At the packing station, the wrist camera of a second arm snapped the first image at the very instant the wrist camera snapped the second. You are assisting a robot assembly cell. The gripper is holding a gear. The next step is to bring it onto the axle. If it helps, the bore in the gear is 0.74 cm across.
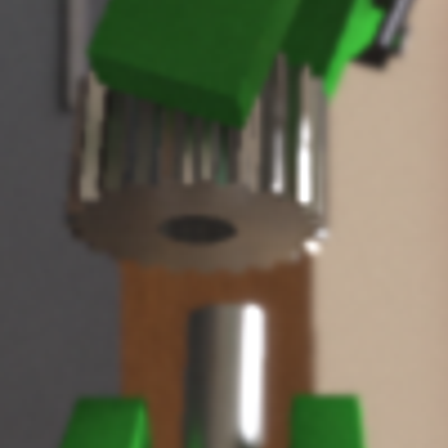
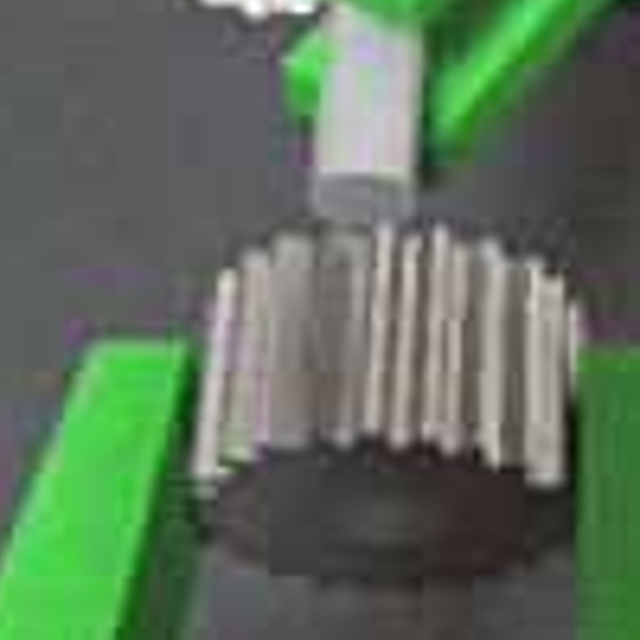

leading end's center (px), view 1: (197, 230)
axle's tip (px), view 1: (225, 316)
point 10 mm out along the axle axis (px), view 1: (229, 216)
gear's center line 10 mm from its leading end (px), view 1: (202, 133)
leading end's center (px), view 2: (396, 322)
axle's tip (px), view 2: (362, 201)
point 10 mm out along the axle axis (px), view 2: (350, 335)
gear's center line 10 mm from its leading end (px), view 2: (386, 465)
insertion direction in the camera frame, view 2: [0.01, -0.81, 0.59]
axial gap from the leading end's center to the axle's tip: 8 mm
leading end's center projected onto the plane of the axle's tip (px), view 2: (403, 222)
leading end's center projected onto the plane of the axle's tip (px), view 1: (194, 308)
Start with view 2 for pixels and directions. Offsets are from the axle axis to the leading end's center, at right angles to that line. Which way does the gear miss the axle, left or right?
right
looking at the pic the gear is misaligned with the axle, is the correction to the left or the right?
to the left
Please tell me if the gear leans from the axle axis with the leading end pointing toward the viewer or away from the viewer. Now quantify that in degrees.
0 degrees
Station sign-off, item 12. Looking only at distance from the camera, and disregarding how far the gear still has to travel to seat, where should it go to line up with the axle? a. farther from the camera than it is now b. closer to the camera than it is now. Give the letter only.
b
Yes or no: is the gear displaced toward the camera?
No
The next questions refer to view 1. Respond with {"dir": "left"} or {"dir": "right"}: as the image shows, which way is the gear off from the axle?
{"dir": "left"}
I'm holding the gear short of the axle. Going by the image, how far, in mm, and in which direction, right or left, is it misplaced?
3 mm, left
